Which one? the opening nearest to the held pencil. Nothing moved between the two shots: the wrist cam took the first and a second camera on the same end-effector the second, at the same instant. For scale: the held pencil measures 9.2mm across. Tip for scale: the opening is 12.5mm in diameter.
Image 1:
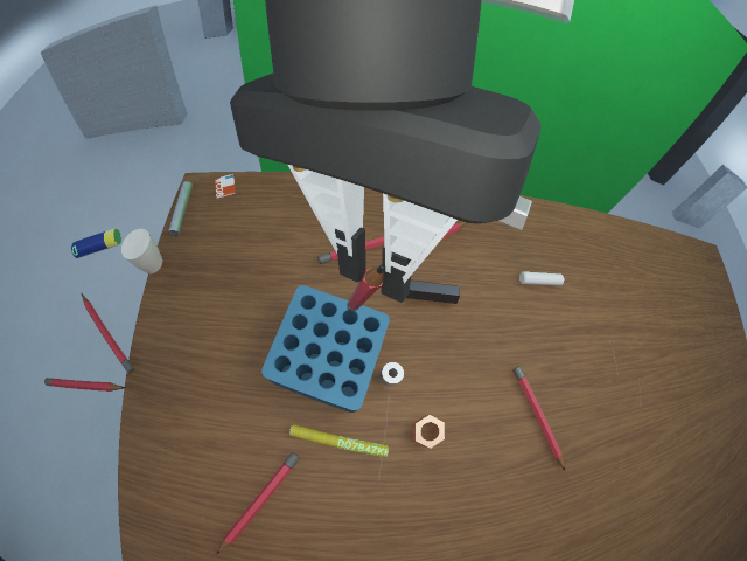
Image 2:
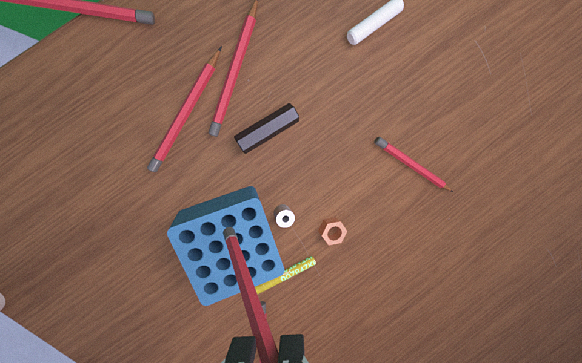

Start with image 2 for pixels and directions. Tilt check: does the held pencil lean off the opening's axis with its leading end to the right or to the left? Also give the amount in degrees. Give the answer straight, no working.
left, 11 degrees
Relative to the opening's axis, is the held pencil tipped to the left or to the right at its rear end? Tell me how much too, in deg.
right, 11 degrees
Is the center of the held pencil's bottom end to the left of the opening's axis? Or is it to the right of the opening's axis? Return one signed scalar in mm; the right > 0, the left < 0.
0.0
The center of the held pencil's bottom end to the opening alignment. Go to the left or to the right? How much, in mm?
0.0 mm
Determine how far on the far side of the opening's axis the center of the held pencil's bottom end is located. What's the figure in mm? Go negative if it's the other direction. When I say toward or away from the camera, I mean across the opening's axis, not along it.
-1.1
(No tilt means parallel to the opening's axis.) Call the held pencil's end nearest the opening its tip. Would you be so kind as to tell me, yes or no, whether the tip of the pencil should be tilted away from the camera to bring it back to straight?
Yes
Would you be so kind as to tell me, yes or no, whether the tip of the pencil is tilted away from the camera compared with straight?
No
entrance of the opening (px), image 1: [350, 316]
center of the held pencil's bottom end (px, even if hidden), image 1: [352, 305]
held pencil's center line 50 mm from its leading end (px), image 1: [359, 296]
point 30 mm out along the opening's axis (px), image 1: [352, 303]
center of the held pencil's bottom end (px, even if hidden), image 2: [228, 231]
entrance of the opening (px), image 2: [228, 221]
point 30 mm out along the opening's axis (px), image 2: [228, 236]
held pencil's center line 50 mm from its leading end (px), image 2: [243, 276]
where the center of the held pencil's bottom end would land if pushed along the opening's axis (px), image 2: [228, 220]
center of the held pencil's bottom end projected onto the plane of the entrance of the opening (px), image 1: [350, 315]
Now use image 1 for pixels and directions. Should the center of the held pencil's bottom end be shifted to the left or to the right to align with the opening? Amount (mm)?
left, 0.5 mm
